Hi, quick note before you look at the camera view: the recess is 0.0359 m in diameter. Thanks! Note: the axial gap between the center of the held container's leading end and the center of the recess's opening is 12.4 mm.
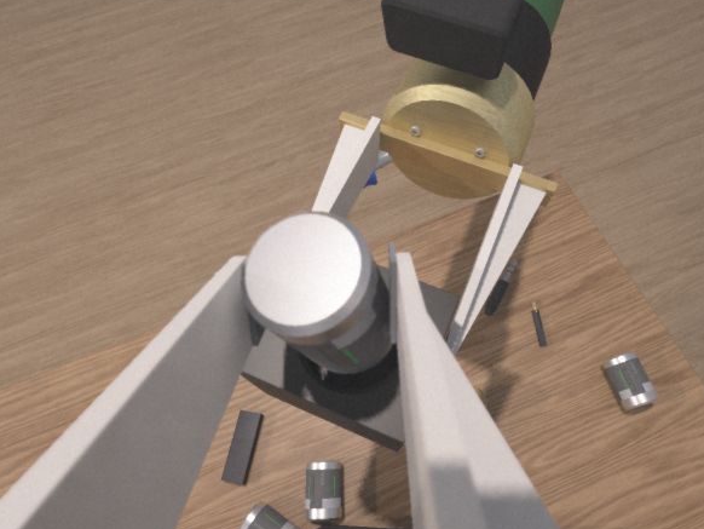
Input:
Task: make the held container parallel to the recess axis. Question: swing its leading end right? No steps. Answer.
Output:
no

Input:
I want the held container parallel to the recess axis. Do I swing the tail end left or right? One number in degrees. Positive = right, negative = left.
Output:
10

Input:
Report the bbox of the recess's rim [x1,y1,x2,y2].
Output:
[301, 287, 405, 388]

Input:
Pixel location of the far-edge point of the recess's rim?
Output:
[344, 288]

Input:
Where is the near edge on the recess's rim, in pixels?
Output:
[363, 387]

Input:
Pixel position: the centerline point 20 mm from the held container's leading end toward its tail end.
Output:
[334, 305]

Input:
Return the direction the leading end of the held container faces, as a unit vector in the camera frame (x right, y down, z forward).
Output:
[0.19, 0.36, 0.91]

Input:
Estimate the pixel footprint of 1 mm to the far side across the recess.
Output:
2.8

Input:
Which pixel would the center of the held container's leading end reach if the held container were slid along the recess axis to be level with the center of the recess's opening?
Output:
[352, 336]

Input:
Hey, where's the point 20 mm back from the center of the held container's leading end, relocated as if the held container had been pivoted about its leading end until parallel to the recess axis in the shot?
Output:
[346, 305]
